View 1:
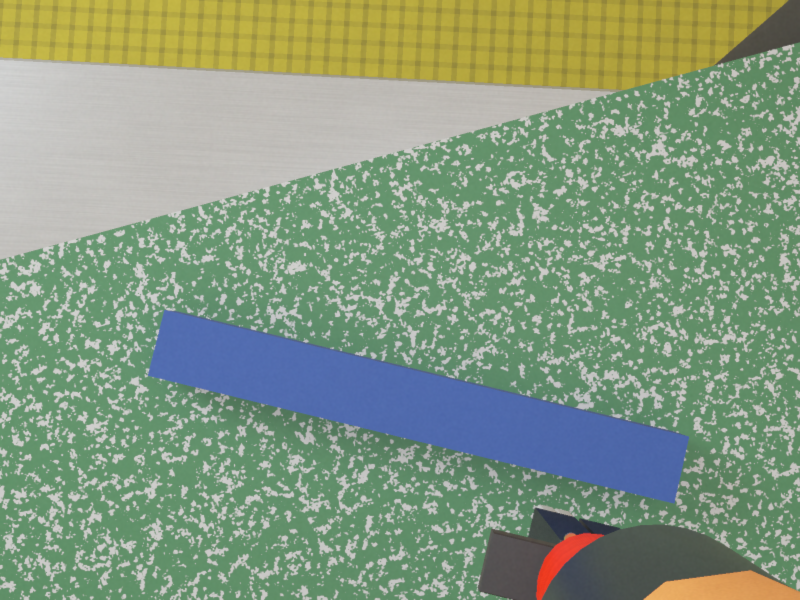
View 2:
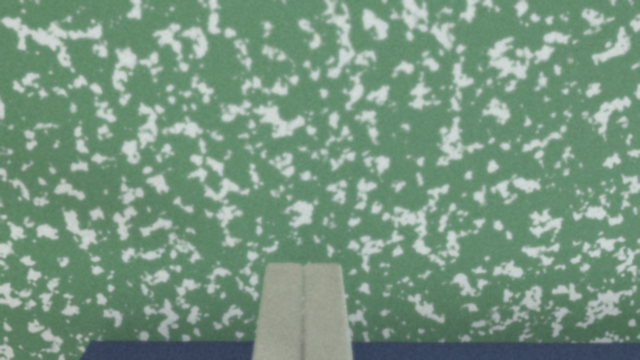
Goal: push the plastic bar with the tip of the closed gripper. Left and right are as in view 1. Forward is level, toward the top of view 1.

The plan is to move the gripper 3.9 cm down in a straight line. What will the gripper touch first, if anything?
The table
